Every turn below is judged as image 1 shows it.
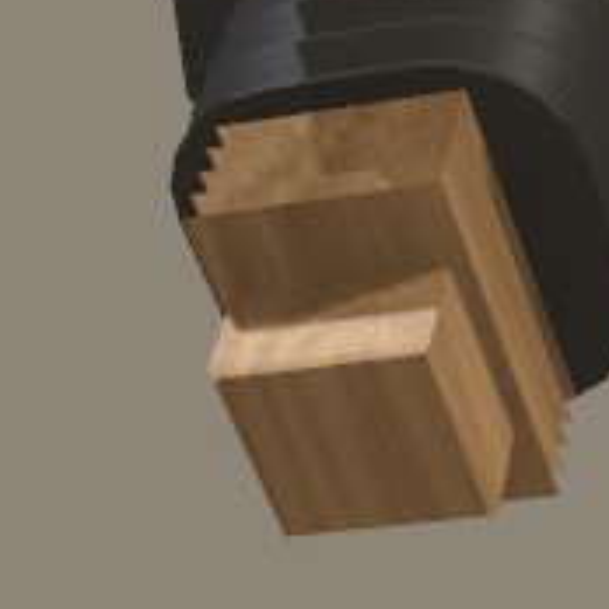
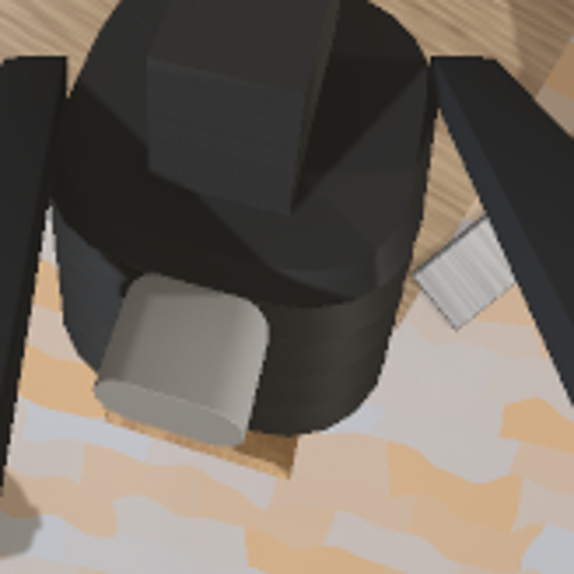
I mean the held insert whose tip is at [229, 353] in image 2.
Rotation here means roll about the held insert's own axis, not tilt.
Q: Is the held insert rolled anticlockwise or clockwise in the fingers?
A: Anticlockwise
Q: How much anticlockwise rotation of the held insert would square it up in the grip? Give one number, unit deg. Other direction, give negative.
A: -17.0
